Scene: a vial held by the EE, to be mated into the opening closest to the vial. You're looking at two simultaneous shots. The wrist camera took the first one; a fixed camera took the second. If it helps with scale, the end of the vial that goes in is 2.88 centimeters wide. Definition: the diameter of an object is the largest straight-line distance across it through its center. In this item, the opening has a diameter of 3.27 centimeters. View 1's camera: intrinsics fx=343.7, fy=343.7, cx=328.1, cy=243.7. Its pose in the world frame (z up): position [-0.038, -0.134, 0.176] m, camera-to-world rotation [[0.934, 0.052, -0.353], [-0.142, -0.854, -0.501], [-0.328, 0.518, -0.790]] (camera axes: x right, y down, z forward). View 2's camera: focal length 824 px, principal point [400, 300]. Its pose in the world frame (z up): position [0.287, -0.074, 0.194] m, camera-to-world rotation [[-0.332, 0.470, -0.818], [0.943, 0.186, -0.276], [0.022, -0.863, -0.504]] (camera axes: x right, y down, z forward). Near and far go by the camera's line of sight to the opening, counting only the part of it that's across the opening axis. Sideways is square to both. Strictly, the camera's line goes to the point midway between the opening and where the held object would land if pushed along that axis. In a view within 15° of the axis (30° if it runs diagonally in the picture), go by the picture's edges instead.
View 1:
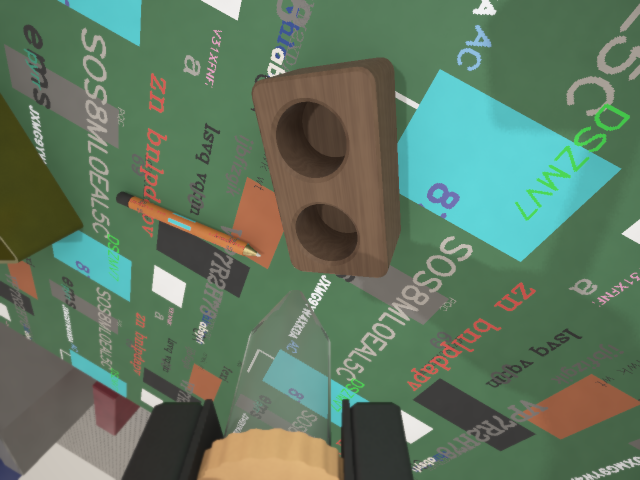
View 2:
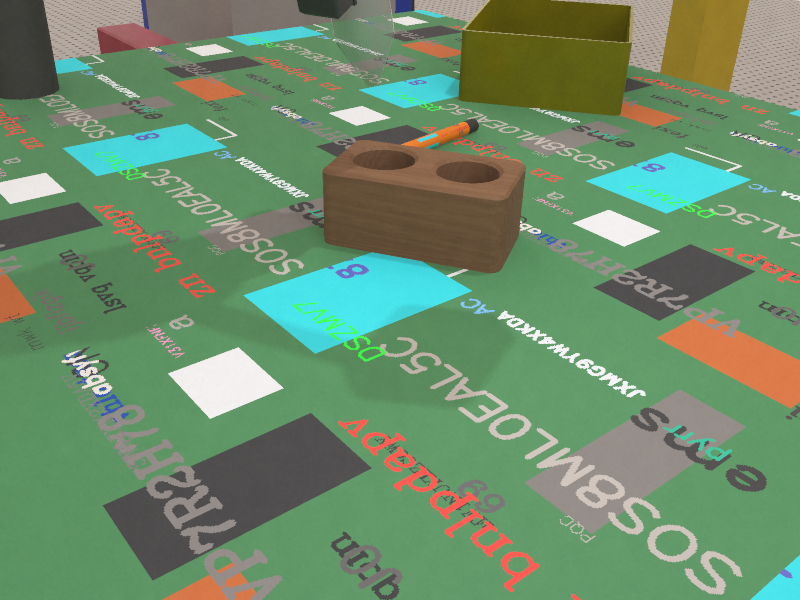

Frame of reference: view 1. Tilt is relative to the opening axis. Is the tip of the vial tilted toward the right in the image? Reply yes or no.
no
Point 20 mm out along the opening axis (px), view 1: [309, 257]

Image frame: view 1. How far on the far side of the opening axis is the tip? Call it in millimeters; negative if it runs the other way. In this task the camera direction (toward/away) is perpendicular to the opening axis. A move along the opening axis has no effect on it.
5.3
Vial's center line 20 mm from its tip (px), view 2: [366, 46]
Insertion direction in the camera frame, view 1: [0.33, -0.52, 0.79]
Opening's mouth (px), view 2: [384, 157]
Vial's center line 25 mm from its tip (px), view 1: [289, 343]
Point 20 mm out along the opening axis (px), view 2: [384, 120]

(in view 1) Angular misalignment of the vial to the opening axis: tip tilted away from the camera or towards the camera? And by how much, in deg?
9.6° away
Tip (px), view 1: [295, 296]
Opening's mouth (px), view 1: [324, 235]
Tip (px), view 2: [372, 82]
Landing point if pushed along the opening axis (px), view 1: [326, 247]

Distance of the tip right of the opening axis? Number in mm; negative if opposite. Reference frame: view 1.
4.0

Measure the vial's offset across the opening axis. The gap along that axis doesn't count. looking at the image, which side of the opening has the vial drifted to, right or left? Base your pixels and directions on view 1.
right
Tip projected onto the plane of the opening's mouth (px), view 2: [372, 155]

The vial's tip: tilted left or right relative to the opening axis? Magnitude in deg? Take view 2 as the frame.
8.7° right

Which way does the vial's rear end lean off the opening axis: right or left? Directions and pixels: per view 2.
Left
